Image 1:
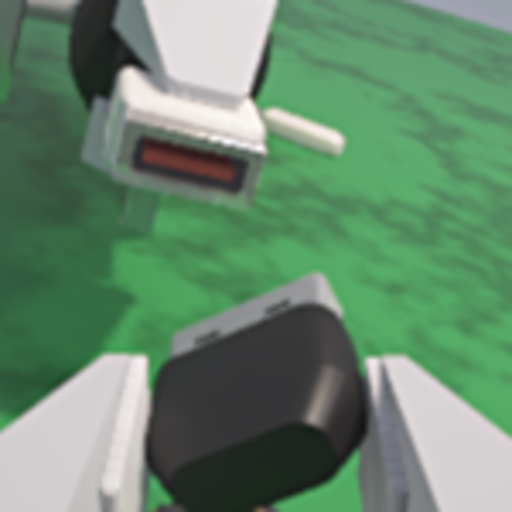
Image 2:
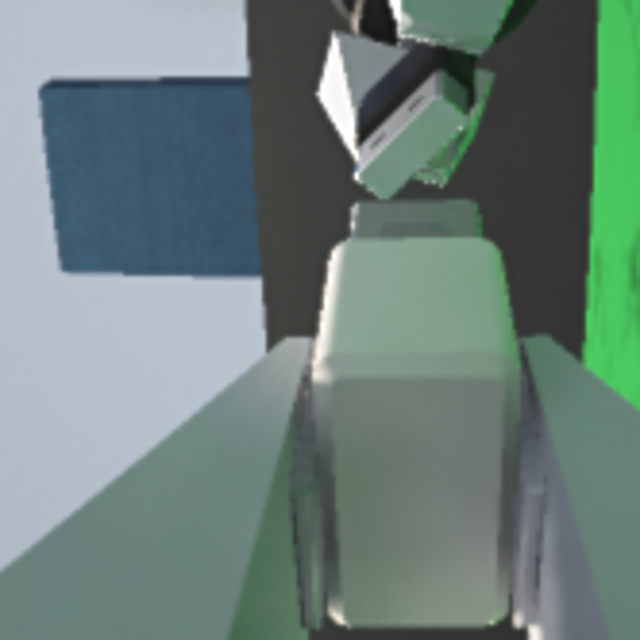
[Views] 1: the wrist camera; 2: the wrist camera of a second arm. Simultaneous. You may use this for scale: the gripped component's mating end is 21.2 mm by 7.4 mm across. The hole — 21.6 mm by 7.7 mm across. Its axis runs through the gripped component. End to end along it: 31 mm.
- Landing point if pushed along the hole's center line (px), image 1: [211, 167]
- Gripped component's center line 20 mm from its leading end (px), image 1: [255, 415]
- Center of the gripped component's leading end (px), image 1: [255, 326]
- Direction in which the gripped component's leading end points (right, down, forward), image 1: [0.02, -0.32, 0.95]
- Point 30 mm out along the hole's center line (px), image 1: [202, 228]
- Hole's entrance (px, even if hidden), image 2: [416, 311]

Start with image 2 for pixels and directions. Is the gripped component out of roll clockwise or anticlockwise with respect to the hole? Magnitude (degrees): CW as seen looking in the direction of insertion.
42° anticlockwise

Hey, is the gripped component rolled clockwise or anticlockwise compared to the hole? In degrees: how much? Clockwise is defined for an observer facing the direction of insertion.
42° anticlockwise
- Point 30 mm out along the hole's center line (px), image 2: [415, 203]
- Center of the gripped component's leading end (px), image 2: [411, 149]
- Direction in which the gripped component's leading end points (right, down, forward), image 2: [-0.04, 0.41, -0.91]

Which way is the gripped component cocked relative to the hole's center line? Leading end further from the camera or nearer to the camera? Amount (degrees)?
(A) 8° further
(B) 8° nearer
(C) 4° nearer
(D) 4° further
A
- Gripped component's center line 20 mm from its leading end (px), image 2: [415, 97]

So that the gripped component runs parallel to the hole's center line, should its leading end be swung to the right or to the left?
Right

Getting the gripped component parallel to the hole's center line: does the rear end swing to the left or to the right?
Left
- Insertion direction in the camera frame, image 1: [-0.12, -0.32, 0.94]

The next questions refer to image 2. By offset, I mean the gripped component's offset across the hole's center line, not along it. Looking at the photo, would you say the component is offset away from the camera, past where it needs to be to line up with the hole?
Yes

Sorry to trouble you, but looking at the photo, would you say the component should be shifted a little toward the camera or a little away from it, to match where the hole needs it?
toward
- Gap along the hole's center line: 62 mm

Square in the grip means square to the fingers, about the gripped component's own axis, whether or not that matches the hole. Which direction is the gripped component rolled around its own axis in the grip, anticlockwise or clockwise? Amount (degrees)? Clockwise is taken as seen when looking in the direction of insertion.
27° anticlockwise
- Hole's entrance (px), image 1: [189, 166]
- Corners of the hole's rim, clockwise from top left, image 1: [137, 133], [250, 159], [239, 197], [127, 172]
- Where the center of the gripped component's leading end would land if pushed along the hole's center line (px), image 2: [411, 342]

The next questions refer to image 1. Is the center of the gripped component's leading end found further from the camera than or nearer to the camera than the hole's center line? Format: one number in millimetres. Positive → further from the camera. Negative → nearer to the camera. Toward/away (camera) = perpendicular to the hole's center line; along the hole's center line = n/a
+1

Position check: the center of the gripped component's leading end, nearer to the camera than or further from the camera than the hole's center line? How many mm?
1 mm further
